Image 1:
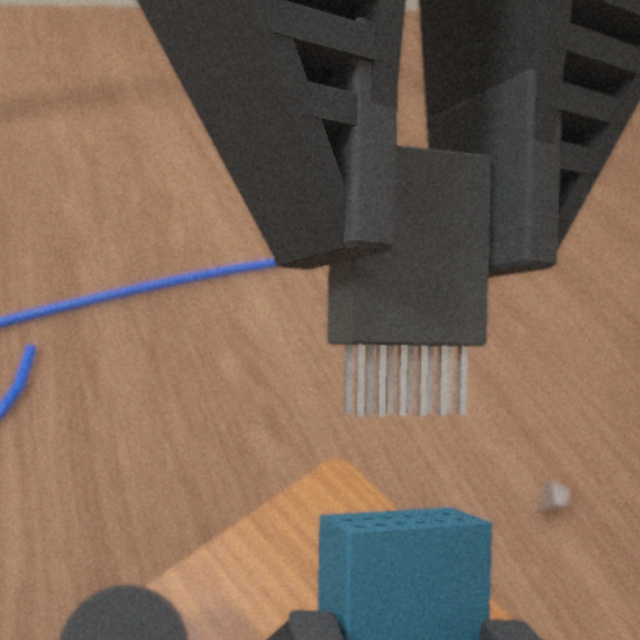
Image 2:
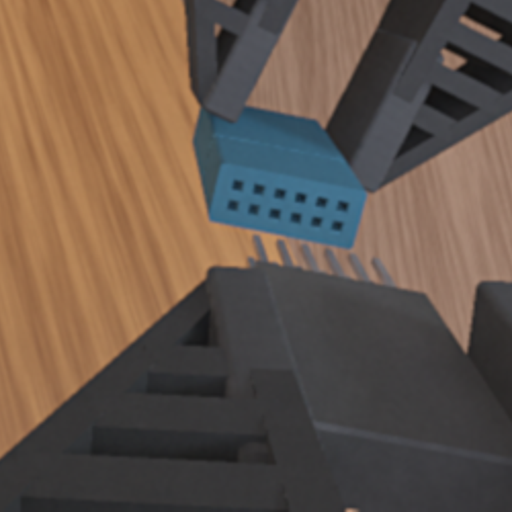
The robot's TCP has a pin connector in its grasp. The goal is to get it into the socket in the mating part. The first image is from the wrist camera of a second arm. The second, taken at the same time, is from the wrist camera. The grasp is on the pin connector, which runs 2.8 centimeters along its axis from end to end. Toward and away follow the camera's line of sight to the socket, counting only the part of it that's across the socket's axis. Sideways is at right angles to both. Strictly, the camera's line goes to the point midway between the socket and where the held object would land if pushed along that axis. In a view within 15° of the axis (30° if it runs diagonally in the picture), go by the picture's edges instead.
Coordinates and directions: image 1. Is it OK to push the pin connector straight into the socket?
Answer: Yes. It's lined up and straight, so push it straight in.
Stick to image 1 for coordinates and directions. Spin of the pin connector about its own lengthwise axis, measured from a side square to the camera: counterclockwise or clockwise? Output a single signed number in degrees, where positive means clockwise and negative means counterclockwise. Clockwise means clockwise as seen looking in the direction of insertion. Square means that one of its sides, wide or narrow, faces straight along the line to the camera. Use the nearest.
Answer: -33
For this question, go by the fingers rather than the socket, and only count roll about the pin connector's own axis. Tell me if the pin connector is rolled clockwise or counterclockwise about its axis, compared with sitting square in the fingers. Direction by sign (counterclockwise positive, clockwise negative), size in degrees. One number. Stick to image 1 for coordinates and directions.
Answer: -9
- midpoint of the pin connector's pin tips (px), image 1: (404, 414)
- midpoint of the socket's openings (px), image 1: (404, 519)
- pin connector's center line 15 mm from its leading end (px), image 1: (407, 279)
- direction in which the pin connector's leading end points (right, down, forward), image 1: [-0.01, 1.00, 0.03]
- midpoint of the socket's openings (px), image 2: (287, 206)
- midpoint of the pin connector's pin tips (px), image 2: (312, 260)
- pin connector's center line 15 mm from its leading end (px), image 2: (355, 354)
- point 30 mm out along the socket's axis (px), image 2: (363, 380)
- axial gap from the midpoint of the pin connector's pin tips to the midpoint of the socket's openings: 11.7 mm
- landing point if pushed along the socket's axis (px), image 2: (289, 207)
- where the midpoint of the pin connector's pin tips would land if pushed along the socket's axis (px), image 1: (402, 518)
